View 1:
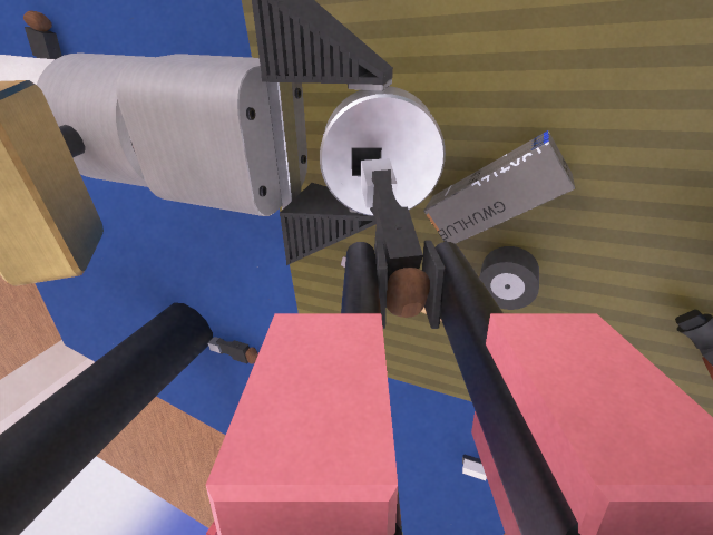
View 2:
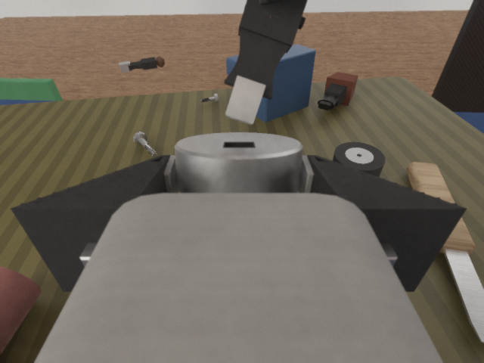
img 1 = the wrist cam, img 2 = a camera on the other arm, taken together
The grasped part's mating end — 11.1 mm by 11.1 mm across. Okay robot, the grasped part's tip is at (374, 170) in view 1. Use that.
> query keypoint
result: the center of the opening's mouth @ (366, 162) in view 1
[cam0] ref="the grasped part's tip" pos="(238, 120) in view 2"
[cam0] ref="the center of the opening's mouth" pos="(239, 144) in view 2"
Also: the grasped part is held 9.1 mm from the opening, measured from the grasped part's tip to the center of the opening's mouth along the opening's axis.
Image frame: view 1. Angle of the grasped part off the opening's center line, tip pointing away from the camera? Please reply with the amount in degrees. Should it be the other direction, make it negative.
-19

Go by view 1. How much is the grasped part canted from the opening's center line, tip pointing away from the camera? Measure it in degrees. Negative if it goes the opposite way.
-19

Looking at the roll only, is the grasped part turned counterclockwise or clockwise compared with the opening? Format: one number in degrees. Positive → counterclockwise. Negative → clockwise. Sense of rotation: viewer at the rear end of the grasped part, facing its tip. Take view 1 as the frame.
0

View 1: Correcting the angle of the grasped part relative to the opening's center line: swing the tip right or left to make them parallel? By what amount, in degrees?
Right, 7°

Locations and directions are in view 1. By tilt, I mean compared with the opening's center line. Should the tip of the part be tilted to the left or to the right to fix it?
The tip should be tilted to the right.

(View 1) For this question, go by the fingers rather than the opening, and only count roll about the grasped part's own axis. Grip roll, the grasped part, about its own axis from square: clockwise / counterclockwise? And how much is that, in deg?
Clockwise, 1°
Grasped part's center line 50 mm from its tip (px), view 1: (401, 273)
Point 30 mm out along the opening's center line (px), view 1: (367, 193)
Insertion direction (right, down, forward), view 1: [0.00, -0.57, 0.82]
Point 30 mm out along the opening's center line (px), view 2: (239, 62)
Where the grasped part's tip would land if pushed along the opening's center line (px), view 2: (238, 143)
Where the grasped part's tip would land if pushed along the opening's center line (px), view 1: (373, 162)

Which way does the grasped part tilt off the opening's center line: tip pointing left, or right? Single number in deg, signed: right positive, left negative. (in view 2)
-18

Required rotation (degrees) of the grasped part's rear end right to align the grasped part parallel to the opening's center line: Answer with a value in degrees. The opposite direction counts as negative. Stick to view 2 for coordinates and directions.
-18
